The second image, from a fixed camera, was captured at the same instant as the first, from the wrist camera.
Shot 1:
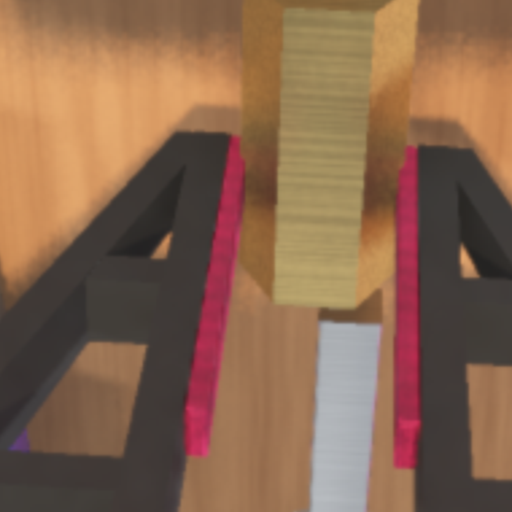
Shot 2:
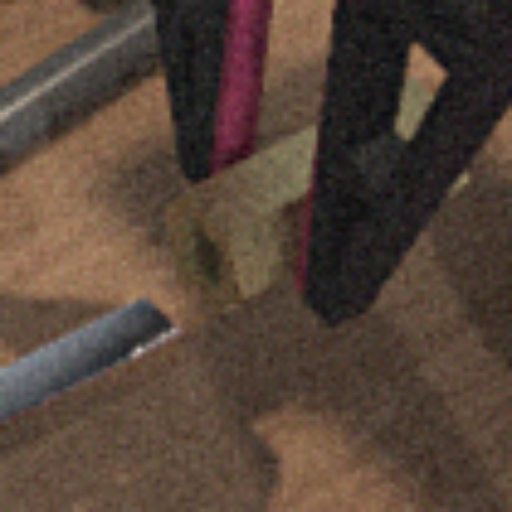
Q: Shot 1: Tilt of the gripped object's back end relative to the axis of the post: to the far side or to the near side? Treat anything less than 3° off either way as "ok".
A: ok
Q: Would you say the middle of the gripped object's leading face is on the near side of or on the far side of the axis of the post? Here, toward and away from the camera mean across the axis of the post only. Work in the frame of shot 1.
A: Near side
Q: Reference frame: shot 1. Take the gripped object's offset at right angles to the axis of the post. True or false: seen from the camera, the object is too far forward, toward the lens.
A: True
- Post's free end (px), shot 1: (351, 304)
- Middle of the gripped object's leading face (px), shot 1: (316, 268)
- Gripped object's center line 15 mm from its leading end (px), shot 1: (323, 132)
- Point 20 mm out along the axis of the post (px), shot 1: (362, 131)
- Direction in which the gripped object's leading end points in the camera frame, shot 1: [-0.05, 0.82, 0.57]
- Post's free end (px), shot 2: (161, 332)
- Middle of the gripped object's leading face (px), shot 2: (201, 252)
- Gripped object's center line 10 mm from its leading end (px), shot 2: (277, 214)
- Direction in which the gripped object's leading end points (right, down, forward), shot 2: [-0.83, 0.46, -0.31]
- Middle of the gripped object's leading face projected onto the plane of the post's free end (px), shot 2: (144, 281)
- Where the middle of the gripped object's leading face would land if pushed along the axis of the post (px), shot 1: (313, 331)
